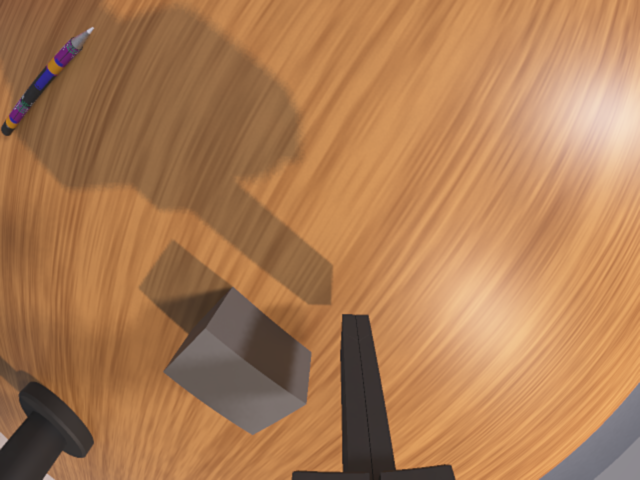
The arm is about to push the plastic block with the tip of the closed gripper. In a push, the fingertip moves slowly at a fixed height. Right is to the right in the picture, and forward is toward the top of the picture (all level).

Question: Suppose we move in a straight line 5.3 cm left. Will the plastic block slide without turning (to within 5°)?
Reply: No

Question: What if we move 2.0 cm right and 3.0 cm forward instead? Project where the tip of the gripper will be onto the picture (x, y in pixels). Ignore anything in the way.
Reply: (413, 263)
